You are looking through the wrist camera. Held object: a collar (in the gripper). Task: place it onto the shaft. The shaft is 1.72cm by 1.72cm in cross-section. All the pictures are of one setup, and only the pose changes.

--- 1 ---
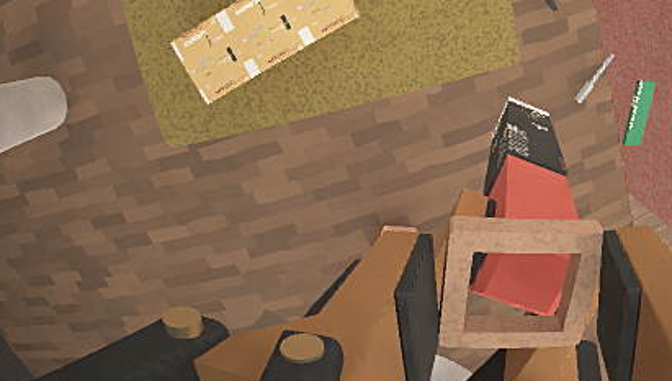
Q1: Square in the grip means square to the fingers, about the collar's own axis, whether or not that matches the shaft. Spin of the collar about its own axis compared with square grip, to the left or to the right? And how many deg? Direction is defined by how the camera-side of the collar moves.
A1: right, 9°
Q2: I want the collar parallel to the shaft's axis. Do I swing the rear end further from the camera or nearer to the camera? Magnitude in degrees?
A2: nearer, 6°
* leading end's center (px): (516, 279)

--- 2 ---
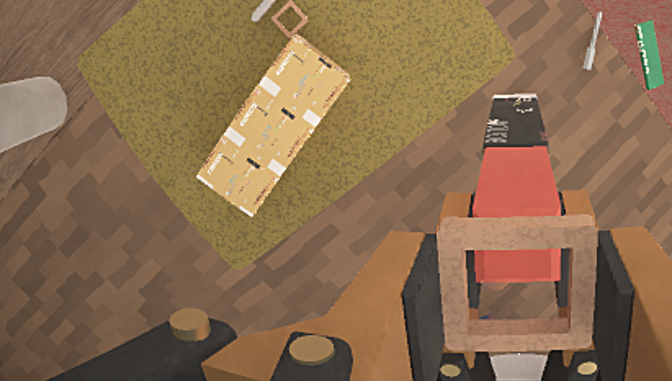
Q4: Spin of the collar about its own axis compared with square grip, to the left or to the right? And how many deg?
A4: 0°
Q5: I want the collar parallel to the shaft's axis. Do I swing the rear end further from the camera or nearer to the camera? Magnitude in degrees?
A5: 0°
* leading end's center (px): (517, 280)

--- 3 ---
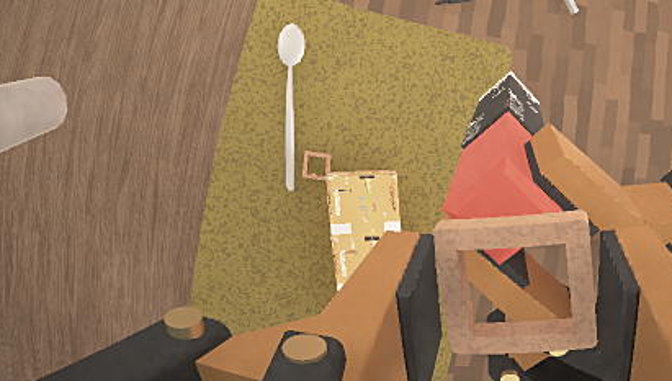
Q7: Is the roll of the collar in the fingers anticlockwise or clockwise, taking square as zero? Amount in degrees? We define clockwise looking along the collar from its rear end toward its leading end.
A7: anticlockwise, 5°
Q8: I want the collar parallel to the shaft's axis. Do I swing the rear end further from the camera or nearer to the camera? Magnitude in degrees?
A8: further, 3°
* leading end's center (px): (518, 280)

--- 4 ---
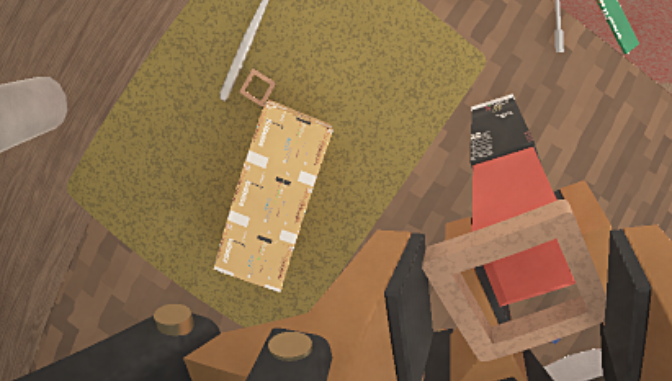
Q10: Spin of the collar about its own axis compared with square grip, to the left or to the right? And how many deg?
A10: left, 20°
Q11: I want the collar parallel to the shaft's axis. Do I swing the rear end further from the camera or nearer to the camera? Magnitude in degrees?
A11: nearer, 6°
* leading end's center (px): (520, 279)

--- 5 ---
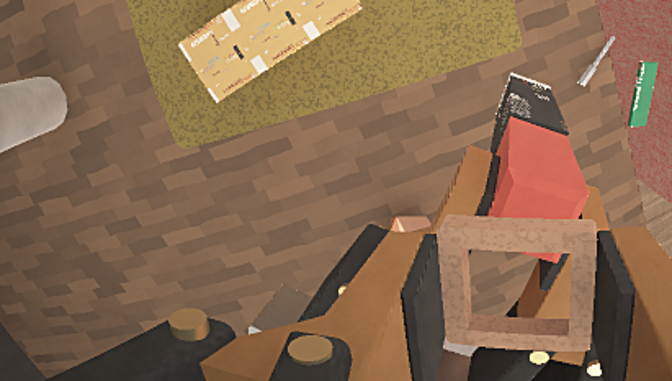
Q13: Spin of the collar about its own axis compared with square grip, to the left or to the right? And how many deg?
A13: 0°
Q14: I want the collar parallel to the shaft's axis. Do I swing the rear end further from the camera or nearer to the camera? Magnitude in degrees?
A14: nearer, 2°
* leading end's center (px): (519, 279)

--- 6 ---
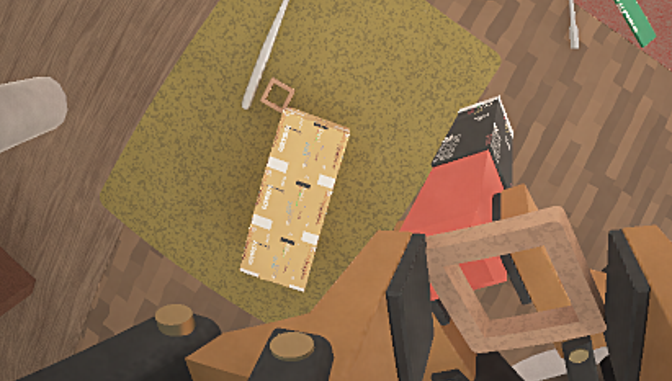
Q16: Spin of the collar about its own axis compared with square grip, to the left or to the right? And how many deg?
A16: left, 21°
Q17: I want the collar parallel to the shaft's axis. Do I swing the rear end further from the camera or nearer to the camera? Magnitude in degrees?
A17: nearer, 10°
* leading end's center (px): (516, 278)

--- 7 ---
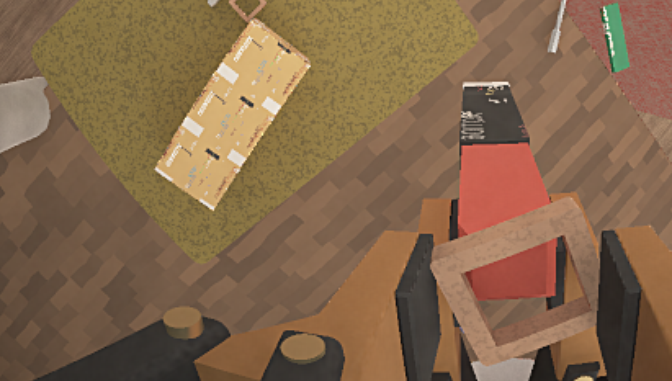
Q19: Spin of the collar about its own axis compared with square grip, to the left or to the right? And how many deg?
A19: left, 18°
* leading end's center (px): (523, 279)

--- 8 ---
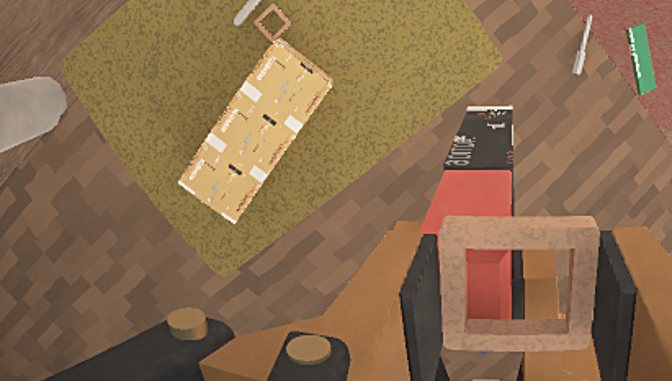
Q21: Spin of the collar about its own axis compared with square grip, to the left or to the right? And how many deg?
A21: right, 2°
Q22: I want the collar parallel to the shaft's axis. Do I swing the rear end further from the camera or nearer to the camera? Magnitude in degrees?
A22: 0°
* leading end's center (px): (517, 280)
